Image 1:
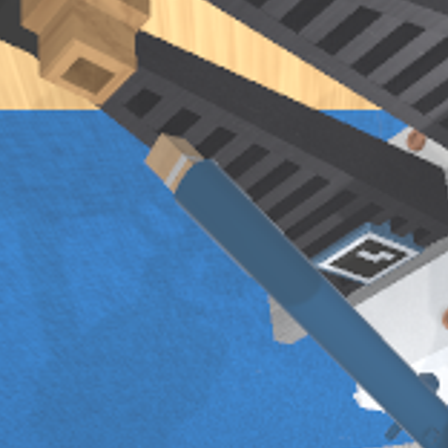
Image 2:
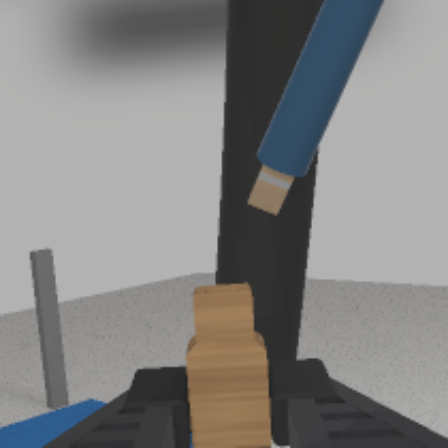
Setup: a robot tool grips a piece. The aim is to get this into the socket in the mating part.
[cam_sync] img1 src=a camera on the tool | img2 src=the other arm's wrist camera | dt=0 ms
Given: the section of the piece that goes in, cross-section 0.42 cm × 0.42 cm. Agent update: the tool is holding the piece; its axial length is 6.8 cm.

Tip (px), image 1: [163, 149]
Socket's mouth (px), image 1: [87, 76]
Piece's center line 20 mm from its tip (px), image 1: [272, 260]
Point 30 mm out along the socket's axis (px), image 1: [92, 289]
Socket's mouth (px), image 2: [221, 288]
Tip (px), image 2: [263, 203]
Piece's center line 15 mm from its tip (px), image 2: [310, 98]
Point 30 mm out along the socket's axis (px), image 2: [207, 73]
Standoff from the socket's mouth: 12 mm
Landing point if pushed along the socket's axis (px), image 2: [268, 291]
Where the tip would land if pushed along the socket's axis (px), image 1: [159, 70]
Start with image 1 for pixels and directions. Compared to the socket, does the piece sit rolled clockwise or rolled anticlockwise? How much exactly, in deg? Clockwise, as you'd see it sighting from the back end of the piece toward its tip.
Clockwise, 7.1 degrees
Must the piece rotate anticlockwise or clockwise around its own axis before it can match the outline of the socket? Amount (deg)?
Anticlockwise, 7.1 degrees
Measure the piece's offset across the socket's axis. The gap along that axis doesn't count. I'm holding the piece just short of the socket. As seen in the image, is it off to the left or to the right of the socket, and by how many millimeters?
To the right, 9 mm
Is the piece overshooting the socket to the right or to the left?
right
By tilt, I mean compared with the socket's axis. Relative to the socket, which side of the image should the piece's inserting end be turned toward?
Right
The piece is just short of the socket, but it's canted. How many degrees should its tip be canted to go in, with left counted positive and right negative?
-34.9°
